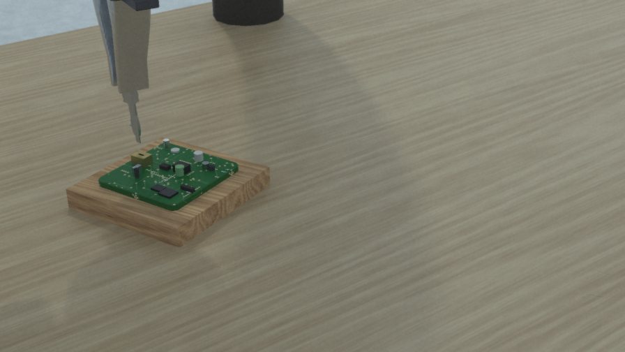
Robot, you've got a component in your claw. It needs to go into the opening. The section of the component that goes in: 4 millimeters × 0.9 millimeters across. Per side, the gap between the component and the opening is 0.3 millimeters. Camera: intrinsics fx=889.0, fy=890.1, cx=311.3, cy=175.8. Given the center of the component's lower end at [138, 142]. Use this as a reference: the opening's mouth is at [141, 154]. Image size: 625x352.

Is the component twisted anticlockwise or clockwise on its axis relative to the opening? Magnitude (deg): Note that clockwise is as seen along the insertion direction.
Unclear from this view: probably between 39 degrees clockwise and 41 degrees anticlockwise. A closer look or another angle would help.
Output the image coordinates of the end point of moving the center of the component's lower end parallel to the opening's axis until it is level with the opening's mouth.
[139, 150]
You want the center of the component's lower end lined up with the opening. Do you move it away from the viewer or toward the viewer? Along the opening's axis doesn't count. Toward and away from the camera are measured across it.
toward
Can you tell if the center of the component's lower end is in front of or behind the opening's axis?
behind
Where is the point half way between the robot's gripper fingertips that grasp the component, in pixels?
[130, 86]
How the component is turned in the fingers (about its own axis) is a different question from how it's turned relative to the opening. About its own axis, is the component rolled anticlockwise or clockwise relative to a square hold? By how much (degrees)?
Hard to tell from this view: probably between 9 degrees clockwise and 71 degrees anticlockwise. A closer look or another angle would help.
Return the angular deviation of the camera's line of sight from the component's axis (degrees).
57 degrees
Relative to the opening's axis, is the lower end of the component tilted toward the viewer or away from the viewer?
away
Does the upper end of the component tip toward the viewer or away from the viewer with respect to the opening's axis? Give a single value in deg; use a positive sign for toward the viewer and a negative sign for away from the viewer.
9
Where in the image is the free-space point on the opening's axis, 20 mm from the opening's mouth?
[138, 128]
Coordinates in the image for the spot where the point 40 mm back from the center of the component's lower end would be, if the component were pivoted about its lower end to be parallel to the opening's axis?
[132, 88]
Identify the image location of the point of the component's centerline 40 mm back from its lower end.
[129, 92]
